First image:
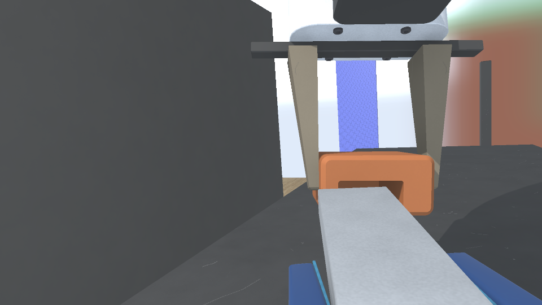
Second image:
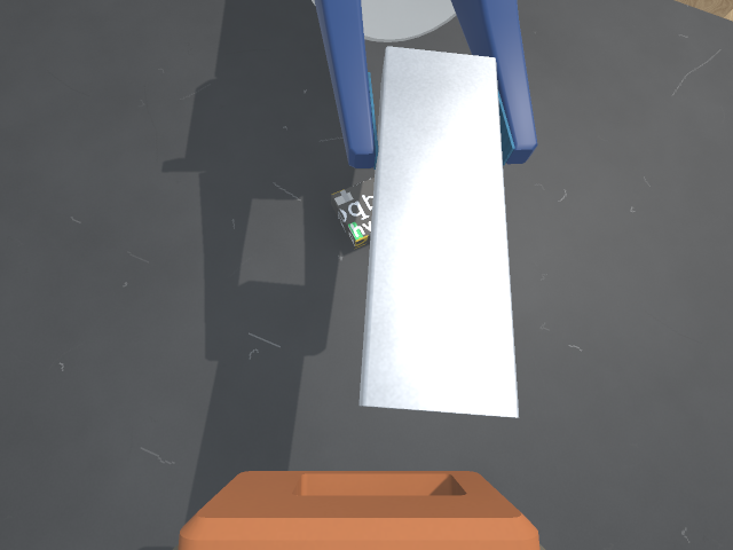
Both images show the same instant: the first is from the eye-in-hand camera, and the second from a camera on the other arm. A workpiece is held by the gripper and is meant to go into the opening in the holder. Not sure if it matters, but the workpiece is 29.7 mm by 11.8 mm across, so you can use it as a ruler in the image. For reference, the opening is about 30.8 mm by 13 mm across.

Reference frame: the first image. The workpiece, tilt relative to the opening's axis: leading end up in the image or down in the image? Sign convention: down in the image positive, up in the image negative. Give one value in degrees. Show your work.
Leading end at (352, 201)
50 mm back along its center line: (375, 251)
If it were straight, that would be at (388, 233)
The difference has a component of 18.8 px down in the image
At about 3.32 px/mm, that's 18.8 / 3.32 = 5.7 mm
Its rear end leans asin(5.7 / 50) = 7° that way, so its leading end points up in the image
Answer: -7

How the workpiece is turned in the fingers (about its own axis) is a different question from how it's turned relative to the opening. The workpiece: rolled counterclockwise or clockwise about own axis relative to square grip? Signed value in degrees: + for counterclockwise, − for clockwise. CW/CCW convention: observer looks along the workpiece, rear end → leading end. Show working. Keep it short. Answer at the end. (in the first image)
Across its leading end, its midline runs from (318, 202) to (387, 199)
Square in the fingers, that would run from (318, 201) to (387, 200)
So it's rolled about 1° counterclockwise
Answer: +1

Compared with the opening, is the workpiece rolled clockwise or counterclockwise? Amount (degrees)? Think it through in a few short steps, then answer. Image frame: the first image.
Across its leading end, its midline runs from (318, 202) to (387, 199)
Matched to the opening, that would run from (318, 200) to (387, 201)
So it's rolled about 3° counterclockwise
Answer: Counterclockwise, 3°

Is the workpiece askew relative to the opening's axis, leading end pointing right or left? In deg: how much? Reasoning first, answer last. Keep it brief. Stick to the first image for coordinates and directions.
Leading end at (352, 201)
50 mm back along its center line: (375, 251)
If it were straight, that would be at (388, 233)
The difference has a component of 12.2 px left
At about 3.39 px/mm, that's 12.2 / 3.39 = 3.6 mm
Its rear end leans asin(3.6 / 50) = 4° that way, so its leading end points right
Answer: Right, 4°

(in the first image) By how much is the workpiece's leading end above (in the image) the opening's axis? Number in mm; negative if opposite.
-0.8
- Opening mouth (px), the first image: (370, 194)
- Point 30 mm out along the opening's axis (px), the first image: (391, 207)
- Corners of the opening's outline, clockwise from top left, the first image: (338, 180), (403, 180), (403, 207), (338, 207)
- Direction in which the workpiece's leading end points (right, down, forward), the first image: [0.09, -0.17, 0.98]
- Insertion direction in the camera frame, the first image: [0.02, -0.06, 1.00]
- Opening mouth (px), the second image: (377, 483)
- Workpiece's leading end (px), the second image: (434, 411)
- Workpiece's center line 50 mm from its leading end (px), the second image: (435, 194)
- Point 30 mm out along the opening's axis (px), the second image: (376, 325)
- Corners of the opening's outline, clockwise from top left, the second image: (302, 473), (450, 473), (468, 495), (290, 495)
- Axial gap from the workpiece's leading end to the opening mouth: 12.9 mm
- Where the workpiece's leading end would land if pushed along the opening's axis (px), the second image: (437, 482)
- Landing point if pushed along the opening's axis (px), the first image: (346, 195)
